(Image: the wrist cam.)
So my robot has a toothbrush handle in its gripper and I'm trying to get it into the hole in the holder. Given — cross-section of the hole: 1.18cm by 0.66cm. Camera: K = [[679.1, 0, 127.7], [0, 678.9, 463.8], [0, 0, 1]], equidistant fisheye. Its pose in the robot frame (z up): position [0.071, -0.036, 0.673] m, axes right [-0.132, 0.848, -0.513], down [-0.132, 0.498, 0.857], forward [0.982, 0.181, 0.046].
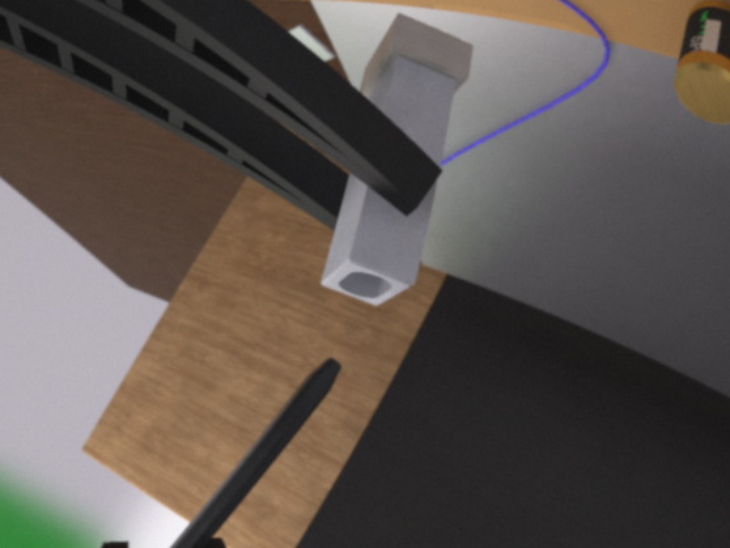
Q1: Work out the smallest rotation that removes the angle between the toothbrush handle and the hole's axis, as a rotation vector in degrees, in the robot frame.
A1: [-19, -11, 1]
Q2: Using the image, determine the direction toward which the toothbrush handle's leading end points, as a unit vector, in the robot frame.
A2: [-0.13, 0.10, -0.99]
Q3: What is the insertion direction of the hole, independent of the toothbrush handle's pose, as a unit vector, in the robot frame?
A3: [0.05, -0.22, -0.97]
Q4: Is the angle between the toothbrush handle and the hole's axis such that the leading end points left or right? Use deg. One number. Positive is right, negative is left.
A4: 21
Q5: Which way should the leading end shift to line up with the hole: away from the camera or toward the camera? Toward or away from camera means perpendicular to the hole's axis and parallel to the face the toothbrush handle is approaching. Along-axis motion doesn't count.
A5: toward
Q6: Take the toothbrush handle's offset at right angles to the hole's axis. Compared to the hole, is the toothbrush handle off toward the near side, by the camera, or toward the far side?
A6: Toward the far side, 3.1 mm.
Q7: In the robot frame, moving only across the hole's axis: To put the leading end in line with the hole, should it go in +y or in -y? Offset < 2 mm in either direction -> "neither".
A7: neither
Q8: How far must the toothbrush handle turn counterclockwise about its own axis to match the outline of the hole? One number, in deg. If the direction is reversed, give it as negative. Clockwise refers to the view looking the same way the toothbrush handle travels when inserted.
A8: -3
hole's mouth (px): [364, 285]
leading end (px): [334, 362]
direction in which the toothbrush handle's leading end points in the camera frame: [0.61, -0.78, -0.16]
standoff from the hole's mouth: 11.9 mm
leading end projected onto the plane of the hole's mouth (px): [354, 289]
